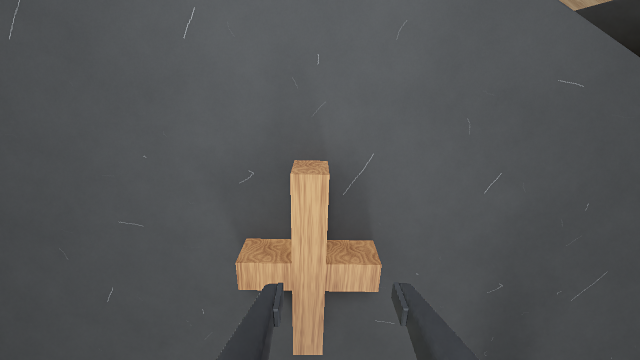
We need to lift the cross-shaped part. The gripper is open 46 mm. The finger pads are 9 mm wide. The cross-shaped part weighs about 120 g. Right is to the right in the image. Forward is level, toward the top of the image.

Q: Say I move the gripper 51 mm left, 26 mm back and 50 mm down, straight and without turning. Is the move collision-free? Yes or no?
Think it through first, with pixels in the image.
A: Path of the gripper's tip: [337, 289] to [250, 265]
Height above the table: 102 mm to 53 mm
Nothing is in the way.
Answer: Yes
